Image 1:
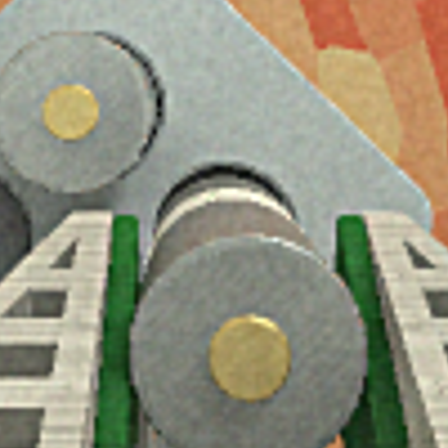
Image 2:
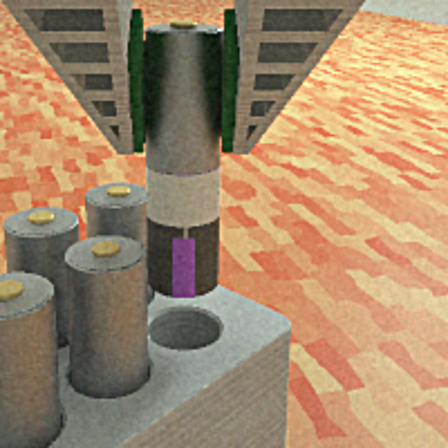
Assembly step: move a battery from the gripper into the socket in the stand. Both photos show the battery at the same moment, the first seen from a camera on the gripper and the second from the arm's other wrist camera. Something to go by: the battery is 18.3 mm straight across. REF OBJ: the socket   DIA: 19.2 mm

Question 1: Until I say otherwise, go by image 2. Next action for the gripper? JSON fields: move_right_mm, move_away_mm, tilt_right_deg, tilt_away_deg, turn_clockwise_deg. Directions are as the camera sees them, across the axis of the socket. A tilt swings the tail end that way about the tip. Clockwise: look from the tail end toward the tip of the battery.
{"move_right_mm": 0.3, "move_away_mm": 0.0, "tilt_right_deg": 0, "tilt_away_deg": 0, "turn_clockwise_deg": 0}

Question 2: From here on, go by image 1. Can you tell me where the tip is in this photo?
(224, 250)

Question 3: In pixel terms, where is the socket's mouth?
(223, 237)

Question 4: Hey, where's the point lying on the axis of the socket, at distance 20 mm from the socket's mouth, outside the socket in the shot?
(228, 257)

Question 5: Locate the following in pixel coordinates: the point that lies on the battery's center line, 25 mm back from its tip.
(231, 279)

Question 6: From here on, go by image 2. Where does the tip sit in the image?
(183, 281)

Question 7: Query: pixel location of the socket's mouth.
(184, 326)

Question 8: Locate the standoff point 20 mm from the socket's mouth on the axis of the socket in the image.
(184, 256)

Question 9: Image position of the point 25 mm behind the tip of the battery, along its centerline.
(183, 189)

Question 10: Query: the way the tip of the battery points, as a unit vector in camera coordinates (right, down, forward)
[0.00, 0.97, 0.25]

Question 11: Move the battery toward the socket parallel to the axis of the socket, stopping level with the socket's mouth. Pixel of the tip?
(183, 326)

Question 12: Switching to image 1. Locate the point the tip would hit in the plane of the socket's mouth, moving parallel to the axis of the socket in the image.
(221, 238)
